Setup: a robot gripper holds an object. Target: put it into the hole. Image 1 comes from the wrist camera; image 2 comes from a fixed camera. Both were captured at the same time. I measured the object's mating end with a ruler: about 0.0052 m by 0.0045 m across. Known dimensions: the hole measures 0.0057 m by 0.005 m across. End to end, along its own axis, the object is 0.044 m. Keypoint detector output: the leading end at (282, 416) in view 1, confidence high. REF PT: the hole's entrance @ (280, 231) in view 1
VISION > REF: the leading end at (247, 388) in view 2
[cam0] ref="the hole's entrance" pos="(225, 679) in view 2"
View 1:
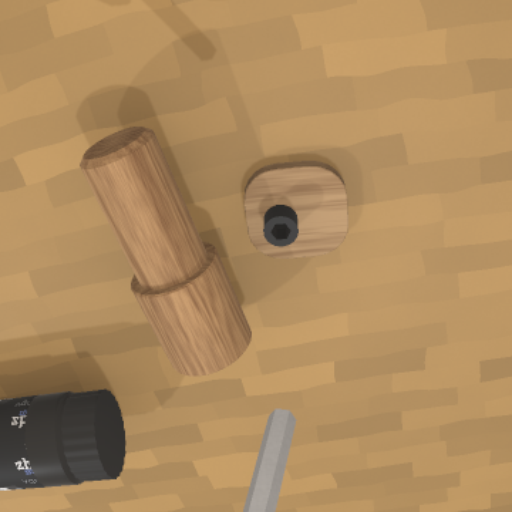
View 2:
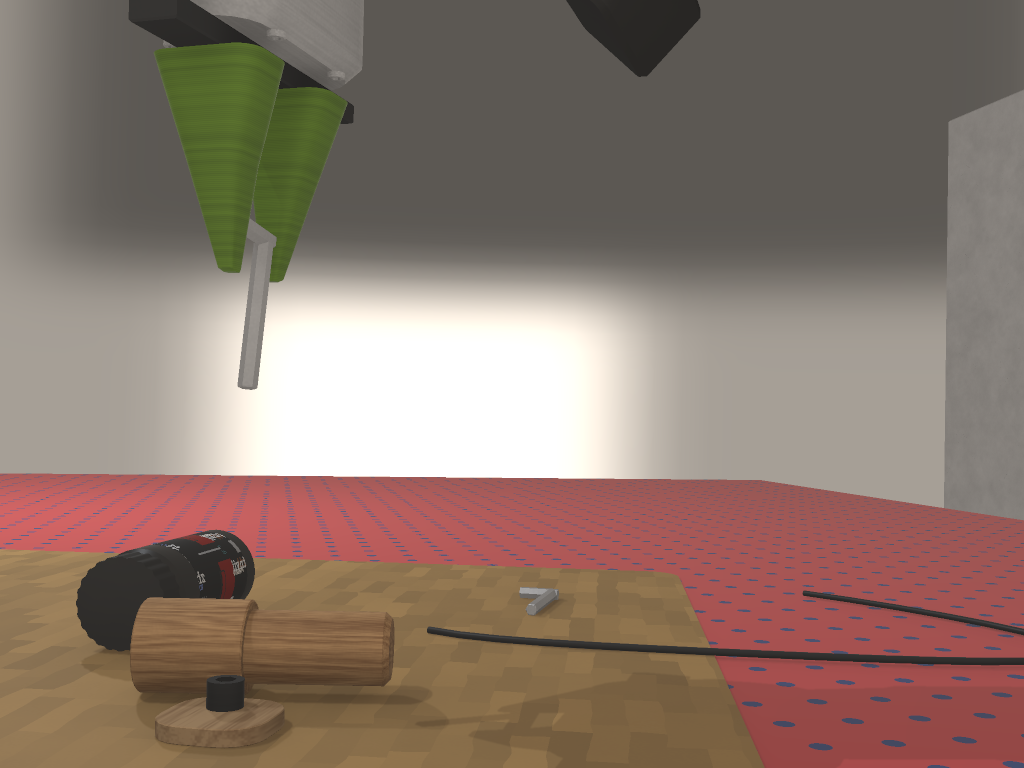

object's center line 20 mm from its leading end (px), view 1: (261, 501)
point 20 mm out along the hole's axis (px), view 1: (281, 269)
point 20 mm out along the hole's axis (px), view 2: (228, 602)
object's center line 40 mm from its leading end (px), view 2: (263, 244)
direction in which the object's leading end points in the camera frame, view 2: [-0.06, 0.98, -0.21]
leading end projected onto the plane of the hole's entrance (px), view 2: (239, 680)
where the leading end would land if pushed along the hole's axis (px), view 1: (279, 219)
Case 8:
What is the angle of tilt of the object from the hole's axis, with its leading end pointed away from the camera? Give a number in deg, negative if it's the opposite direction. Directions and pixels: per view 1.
-0.5
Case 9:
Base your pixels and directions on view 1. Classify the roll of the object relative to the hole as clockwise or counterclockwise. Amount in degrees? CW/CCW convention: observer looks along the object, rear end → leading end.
clockwise, 5.9°
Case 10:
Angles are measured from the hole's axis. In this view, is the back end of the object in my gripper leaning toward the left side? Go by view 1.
Yes
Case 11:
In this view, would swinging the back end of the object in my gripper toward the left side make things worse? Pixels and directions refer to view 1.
Yes
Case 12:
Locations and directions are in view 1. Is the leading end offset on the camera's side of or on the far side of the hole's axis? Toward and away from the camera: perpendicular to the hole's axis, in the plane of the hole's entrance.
camera's side
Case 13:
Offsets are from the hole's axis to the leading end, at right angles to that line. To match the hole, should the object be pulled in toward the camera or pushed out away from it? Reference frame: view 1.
Pushed out
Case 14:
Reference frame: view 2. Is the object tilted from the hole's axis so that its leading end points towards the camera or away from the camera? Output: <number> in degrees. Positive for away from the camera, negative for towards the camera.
-9.6
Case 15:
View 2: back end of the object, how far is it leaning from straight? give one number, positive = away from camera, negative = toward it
+9.6°
